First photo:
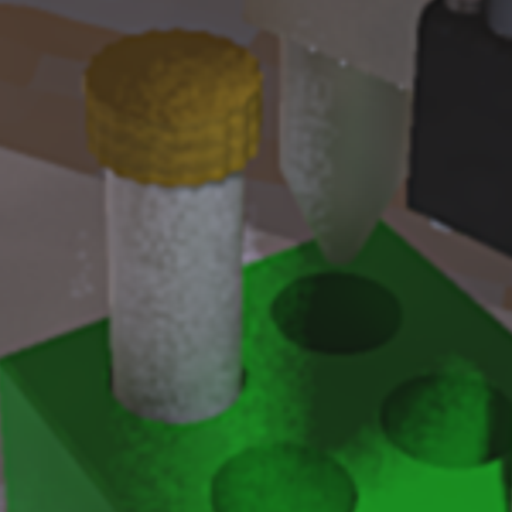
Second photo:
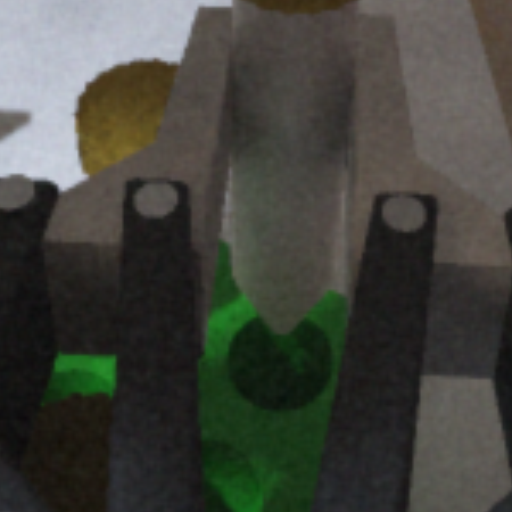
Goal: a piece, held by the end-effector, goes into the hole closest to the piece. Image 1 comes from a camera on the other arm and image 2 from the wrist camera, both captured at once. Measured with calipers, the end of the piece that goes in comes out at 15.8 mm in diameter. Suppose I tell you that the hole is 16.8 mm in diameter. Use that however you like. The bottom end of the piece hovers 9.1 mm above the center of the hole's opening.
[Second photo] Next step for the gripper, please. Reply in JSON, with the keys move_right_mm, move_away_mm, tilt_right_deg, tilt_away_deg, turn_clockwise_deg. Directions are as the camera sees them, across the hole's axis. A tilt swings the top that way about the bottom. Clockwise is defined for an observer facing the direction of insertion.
{"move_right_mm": -0.1, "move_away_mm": 0.0, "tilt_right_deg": 0, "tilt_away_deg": 0, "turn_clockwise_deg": 0}
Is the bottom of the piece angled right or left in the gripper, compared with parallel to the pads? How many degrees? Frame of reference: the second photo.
0 degrees
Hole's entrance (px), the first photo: (337, 312)
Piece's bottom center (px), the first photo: (339, 255)
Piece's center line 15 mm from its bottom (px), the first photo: (344, 155)
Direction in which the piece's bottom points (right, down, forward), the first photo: [0.00, 0.85, 0.53]
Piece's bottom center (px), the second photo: (281, 322)
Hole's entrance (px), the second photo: (280, 359)
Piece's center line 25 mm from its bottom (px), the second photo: (286, 211)
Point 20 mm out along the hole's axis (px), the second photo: (282, 276)
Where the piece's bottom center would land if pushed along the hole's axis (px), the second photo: (280, 359)
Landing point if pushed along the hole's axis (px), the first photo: (337, 312)
